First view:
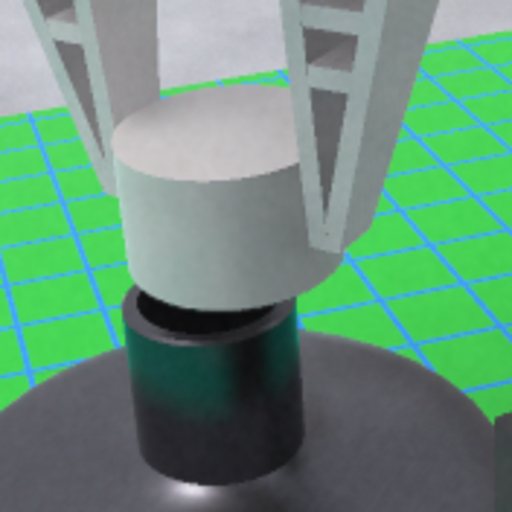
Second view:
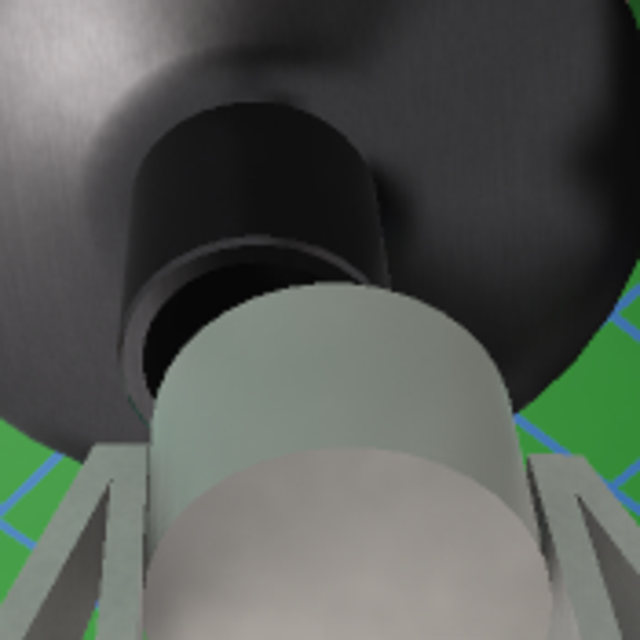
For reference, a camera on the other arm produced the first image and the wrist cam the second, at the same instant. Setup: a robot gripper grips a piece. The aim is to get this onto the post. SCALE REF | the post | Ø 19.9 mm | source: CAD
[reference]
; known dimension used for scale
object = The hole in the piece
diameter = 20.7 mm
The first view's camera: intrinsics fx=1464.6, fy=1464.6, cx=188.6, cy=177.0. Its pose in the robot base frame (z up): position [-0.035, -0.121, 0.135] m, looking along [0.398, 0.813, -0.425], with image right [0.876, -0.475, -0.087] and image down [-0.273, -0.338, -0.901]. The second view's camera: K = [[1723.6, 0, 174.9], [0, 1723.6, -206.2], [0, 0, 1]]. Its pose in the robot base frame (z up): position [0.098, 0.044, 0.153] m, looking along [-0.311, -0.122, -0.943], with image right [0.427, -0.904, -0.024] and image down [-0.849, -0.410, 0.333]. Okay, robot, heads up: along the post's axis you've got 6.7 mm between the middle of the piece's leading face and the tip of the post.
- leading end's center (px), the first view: (236, 254)
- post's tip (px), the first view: (208, 296)
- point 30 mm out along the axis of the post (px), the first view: (184, 46)
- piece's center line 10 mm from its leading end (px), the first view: (228, 172)
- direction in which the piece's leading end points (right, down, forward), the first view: [0.10, 0.89, 0.44]
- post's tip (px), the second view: (258, 361)
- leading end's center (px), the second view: (331, 430)
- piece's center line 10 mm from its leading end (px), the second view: (340, 545)
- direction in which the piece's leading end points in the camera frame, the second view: [0.03, -0.35, 0.93]
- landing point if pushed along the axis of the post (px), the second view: (325, 365)
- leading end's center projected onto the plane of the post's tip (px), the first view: (241, 307)

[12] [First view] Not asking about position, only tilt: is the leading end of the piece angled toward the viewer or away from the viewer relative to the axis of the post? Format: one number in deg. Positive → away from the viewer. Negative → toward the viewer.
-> 1

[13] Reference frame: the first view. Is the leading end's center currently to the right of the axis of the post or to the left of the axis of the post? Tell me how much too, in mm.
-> 3.6 mm right

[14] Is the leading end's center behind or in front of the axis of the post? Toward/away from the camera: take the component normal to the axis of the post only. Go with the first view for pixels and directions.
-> in front

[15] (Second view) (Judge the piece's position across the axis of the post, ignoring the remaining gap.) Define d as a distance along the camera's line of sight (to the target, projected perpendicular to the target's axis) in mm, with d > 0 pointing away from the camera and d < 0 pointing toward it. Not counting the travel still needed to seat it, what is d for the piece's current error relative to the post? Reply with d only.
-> 0.6

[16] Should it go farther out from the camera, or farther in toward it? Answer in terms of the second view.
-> Farther in toward the camera, 0.6 mm.
